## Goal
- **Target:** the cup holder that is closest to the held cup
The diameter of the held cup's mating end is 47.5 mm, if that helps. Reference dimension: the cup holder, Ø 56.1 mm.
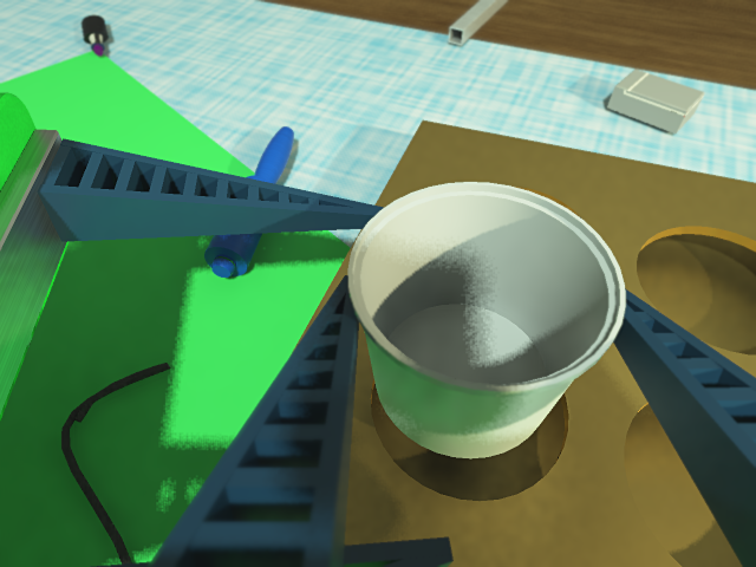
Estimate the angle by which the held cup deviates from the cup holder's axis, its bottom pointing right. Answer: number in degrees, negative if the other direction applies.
0
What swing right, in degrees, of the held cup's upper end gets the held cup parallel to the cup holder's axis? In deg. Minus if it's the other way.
0
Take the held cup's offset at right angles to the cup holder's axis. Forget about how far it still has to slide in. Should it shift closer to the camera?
Yes
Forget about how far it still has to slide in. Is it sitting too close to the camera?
No
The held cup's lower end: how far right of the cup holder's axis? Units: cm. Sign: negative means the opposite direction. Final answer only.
-0.34
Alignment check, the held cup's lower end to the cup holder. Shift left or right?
Right
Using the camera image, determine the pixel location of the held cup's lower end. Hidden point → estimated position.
(461, 372)
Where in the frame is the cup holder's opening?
(467, 399)
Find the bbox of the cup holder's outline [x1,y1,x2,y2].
[370, 319, 568, 500]
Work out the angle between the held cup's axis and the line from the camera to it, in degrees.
30
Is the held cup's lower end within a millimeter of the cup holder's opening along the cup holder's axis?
No
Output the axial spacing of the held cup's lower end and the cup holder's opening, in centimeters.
1.12
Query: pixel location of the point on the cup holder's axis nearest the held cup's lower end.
(472, 380)
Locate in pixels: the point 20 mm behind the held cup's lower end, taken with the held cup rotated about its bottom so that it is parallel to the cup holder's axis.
(470, 331)
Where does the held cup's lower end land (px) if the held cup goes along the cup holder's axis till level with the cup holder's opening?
(457, 391)
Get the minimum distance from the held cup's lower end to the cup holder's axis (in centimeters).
0.37
